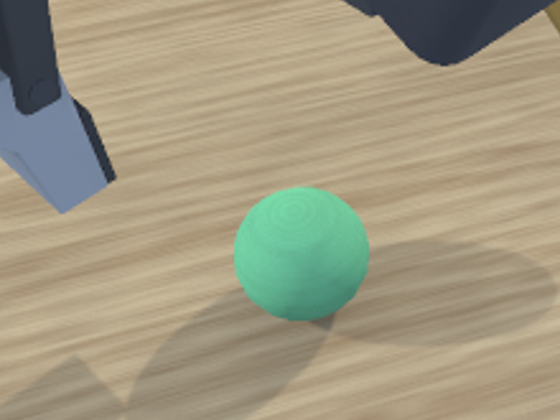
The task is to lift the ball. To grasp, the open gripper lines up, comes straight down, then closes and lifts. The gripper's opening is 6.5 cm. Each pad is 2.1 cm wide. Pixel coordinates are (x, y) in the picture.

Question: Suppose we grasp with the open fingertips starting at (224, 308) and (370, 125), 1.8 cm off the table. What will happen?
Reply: It's held firmly, and lifts cleanly.
